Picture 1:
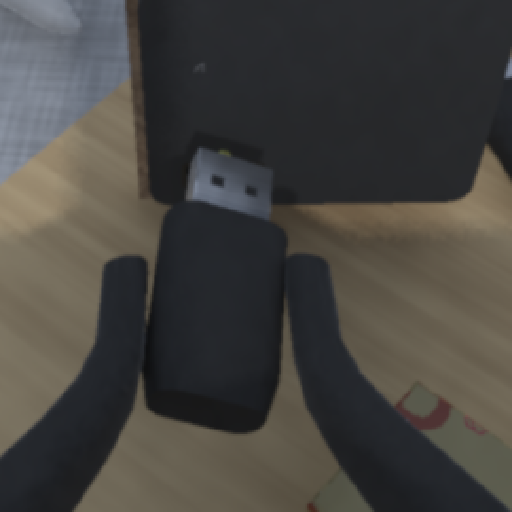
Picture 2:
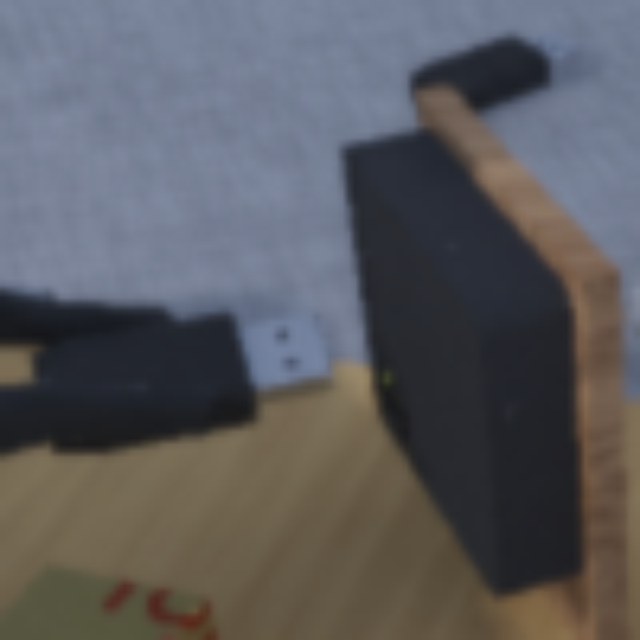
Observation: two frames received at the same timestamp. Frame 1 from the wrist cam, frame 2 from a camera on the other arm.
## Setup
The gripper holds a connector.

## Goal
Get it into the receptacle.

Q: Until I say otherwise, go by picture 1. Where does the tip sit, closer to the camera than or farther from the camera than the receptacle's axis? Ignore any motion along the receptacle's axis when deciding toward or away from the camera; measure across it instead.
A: Closer

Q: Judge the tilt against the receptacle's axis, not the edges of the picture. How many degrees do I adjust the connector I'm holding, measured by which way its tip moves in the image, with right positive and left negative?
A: -6°

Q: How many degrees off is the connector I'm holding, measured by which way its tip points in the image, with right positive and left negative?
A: 6°

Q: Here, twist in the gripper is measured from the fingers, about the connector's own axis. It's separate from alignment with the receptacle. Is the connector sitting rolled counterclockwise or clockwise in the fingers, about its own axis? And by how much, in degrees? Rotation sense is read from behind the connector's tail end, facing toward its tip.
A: Clockwise, 20°

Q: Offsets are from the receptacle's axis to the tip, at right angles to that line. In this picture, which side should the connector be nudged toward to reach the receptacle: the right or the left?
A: It should be nudged toward the left.

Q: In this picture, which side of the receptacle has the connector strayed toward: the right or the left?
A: It has strayed toward the right.

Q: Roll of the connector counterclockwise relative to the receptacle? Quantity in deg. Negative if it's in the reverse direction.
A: -20

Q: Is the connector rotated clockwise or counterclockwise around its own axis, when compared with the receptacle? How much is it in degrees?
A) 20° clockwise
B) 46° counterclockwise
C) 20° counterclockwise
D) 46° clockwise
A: A
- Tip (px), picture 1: (231,166)
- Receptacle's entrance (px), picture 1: (223,175)
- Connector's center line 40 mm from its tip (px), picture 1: (207,398)
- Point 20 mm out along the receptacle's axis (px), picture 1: (226,272)
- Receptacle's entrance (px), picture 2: (395,409)
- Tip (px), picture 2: (324,351)
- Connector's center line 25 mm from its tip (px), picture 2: (159,382)
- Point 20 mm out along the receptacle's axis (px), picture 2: (273,441)
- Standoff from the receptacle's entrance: 10.0 mm
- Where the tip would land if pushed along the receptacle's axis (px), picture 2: (387,335)
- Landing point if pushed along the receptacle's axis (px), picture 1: (230,118)

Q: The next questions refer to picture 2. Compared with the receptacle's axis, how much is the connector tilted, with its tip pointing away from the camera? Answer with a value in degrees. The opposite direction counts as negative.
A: -5

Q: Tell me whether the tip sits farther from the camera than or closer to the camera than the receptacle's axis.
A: Closer
